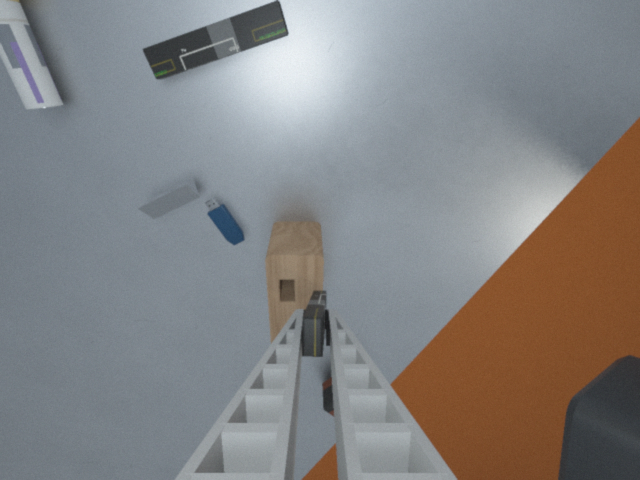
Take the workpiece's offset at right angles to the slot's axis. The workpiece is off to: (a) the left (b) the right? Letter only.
b

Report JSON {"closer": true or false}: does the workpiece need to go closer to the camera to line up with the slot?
{"closer": true}

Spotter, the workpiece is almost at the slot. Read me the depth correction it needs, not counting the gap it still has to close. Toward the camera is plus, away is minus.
+5 mm

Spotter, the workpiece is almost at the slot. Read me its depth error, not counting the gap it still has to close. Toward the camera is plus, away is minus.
-5 mm

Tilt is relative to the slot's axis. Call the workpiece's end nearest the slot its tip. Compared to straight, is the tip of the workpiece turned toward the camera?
No

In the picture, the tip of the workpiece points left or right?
right

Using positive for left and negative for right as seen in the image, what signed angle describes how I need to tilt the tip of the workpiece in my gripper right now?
4.9°

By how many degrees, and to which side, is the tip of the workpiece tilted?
4.9° to the right
